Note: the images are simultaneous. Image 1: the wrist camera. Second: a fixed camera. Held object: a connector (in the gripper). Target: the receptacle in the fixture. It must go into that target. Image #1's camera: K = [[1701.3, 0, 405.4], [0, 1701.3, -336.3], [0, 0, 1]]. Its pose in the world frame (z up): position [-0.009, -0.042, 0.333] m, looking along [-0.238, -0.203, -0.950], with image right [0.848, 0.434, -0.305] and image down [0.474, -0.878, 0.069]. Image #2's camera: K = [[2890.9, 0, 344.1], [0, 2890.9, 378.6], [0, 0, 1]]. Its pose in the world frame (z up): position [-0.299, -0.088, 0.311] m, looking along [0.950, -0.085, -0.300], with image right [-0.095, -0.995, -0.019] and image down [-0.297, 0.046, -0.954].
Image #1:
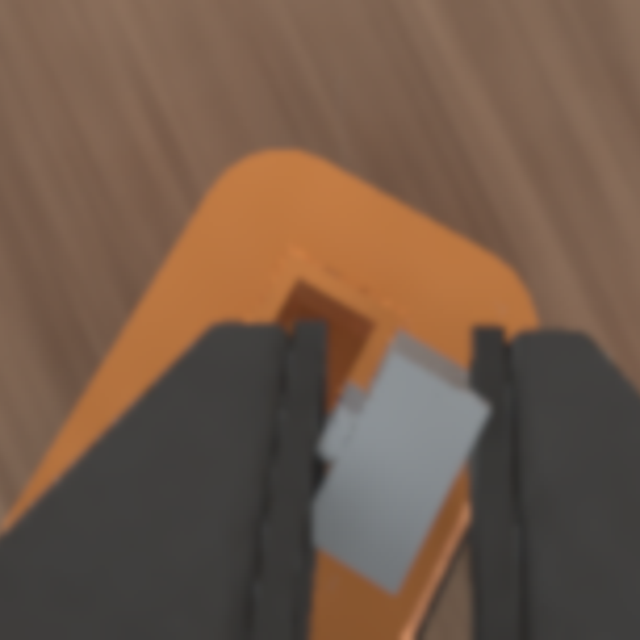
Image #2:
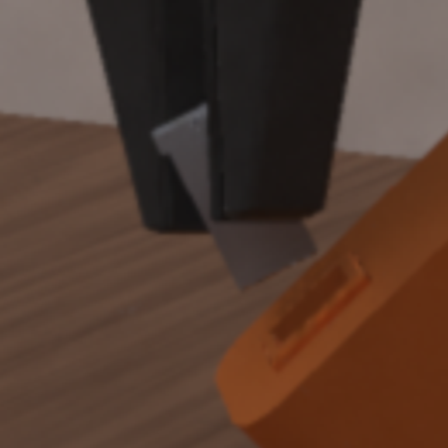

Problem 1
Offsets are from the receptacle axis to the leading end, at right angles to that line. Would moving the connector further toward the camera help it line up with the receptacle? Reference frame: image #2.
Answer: Yes
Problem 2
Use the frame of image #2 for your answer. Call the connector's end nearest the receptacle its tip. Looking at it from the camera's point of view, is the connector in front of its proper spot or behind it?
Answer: behind
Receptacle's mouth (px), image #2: (308, 305)
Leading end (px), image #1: (401, 415)
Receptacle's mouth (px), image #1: (301, 365)
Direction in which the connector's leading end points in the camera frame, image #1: [0.02, 0.26, 0.97]
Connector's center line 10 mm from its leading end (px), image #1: (397, 443)
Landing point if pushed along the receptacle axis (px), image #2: (296, 286)
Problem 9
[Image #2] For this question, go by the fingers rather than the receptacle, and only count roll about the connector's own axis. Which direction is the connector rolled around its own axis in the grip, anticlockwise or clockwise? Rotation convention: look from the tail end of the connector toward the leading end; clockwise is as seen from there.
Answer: Clockwise
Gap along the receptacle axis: 0.0028 m
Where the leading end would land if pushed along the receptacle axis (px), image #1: (400, 423)
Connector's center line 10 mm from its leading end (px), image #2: (234, 182)
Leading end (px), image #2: (278, 268)
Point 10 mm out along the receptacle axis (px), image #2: (239, 238)
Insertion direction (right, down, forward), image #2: [0.68, 0.66, 0.32]
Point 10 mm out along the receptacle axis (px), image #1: (297, 329)
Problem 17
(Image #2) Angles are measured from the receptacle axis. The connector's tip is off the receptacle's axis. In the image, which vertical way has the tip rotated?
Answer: Down
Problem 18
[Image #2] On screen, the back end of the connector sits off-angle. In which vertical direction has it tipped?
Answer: Up
